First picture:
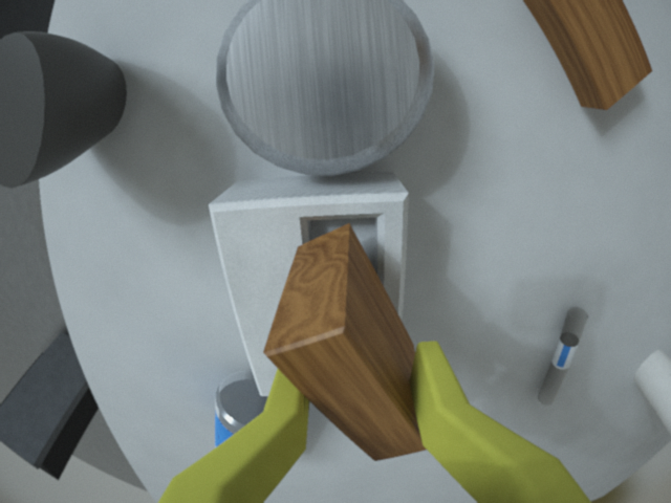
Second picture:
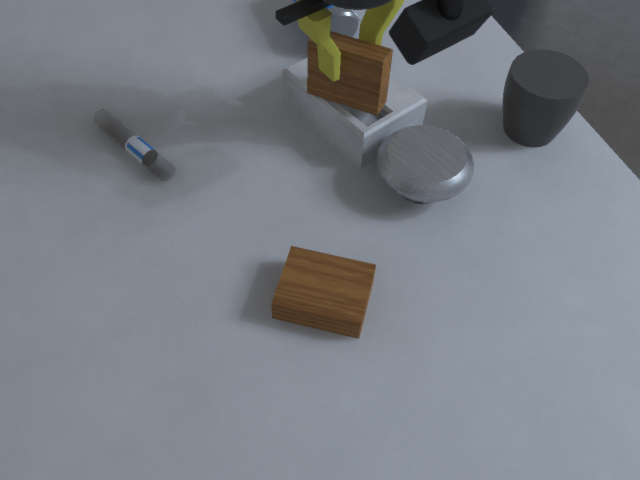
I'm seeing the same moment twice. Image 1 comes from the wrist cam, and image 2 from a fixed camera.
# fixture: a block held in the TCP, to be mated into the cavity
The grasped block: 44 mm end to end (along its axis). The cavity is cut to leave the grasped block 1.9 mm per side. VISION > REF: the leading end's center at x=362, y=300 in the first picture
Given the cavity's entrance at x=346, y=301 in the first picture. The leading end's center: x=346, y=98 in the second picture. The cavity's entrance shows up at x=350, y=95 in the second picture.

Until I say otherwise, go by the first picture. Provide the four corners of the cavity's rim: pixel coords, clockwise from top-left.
x=306, y=222, x=378, y=219, x=375, y=360, x=321, y=362
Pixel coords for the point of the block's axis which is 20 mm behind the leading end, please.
x=363, y=343
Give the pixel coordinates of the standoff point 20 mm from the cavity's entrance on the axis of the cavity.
x=346, y=342
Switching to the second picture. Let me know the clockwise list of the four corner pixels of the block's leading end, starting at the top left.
x=318, y=81, x=385, y=102, x=376, y=115, x=308, y=93
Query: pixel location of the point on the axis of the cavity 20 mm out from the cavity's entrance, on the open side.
x=352, y=72
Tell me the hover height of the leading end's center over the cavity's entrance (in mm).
1
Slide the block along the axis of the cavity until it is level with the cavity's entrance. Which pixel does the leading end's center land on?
x=346, y=99
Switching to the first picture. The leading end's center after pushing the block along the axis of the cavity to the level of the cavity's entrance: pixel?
x=362, y=298
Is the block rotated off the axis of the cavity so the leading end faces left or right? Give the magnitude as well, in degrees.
2° right
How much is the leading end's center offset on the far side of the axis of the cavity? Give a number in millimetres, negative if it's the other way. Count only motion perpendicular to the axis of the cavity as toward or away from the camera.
-1
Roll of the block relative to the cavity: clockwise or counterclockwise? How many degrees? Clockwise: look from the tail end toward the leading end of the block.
24° counterclockwise
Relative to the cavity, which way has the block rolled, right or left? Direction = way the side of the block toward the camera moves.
left
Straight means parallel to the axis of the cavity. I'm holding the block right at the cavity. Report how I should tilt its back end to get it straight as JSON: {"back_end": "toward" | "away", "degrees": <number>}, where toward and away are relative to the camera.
{"back_end": "toward", "degrees": 3}
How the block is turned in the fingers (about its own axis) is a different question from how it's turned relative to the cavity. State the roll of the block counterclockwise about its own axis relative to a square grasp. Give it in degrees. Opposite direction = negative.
28
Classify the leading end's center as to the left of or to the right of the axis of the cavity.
right
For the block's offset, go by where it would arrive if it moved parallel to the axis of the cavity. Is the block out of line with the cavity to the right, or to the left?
right
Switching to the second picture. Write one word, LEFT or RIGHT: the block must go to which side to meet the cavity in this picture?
RIGHT
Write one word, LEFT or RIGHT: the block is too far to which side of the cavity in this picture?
LEFT
